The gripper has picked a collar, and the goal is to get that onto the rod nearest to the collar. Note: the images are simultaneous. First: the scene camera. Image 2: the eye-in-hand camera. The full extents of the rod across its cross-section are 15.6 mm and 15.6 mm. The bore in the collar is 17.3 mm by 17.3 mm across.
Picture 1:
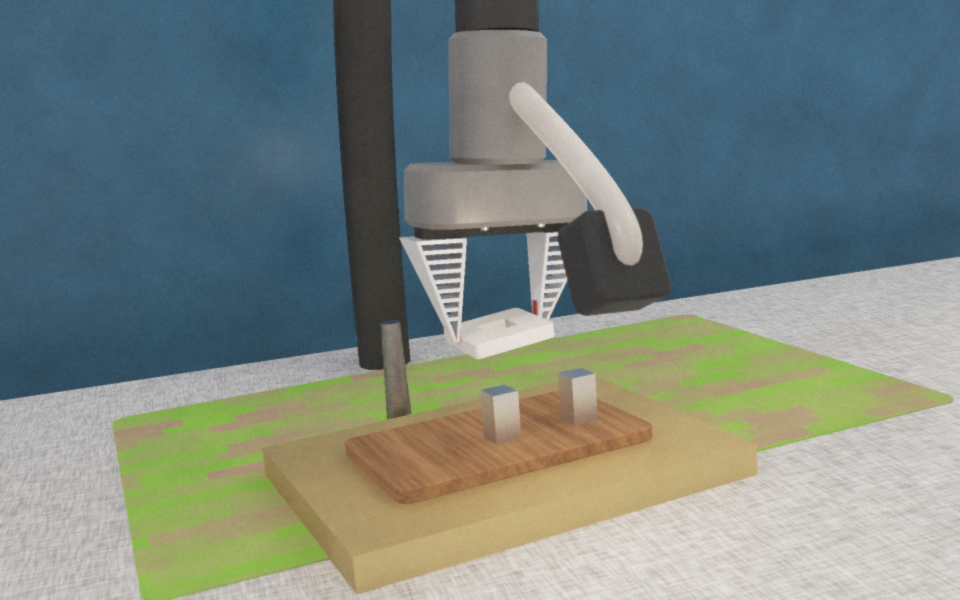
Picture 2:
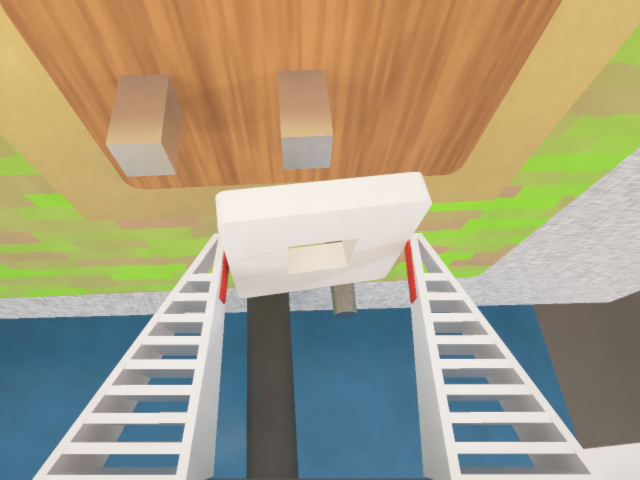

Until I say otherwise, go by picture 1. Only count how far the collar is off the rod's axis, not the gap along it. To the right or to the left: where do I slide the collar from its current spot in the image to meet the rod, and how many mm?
To the left, 2.1 mm

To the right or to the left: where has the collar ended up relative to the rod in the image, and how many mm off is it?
To the right, 2.1 mm

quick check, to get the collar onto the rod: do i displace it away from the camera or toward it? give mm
away from the camera, 4.4 mm

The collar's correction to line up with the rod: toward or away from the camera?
Away

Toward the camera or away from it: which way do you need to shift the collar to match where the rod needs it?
Away

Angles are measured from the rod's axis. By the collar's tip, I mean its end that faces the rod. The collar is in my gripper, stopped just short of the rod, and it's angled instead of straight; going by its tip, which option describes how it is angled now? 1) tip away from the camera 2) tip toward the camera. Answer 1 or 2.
1

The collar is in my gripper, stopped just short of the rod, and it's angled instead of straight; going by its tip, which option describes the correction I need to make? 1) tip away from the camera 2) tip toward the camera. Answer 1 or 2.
2

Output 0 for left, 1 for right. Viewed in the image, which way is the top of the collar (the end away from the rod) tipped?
0
